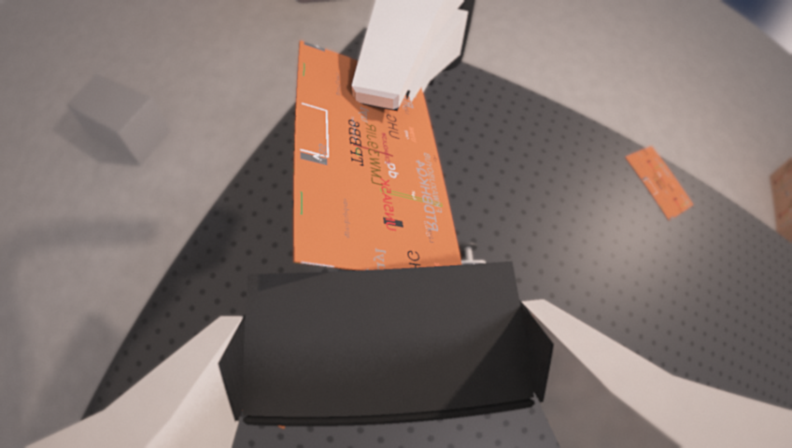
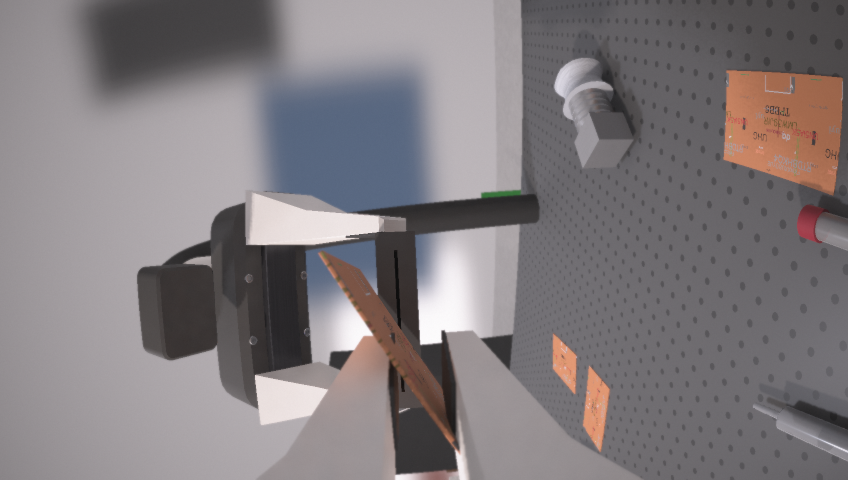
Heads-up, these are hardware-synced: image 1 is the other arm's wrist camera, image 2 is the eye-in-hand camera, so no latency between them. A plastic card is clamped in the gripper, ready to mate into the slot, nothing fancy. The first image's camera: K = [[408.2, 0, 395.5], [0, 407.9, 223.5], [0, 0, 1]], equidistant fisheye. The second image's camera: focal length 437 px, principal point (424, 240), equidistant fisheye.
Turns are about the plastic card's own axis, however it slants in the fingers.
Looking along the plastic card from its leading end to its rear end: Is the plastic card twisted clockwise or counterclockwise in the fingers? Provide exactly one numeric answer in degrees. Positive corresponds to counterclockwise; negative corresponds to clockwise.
-31.4

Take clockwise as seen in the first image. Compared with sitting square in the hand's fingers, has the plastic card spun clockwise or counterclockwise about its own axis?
Clockwise

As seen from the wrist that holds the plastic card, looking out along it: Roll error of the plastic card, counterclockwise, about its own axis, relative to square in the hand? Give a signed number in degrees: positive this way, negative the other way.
+31.4
